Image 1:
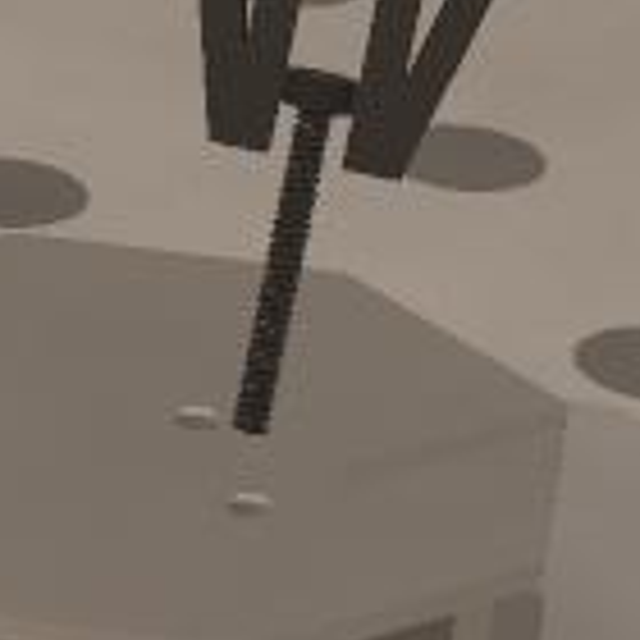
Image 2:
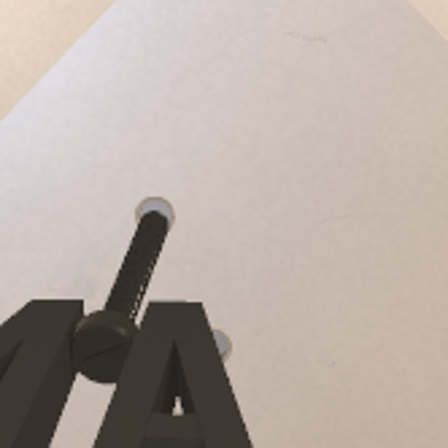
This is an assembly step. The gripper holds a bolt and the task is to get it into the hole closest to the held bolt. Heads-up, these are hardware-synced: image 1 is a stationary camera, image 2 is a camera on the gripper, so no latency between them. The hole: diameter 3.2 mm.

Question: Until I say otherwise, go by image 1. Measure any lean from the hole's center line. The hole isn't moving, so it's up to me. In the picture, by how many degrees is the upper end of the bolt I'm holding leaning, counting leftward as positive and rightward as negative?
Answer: -6°

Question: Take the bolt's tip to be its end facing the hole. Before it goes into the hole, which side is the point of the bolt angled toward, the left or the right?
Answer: It's angled toward the left.

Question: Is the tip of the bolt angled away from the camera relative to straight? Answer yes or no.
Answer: no
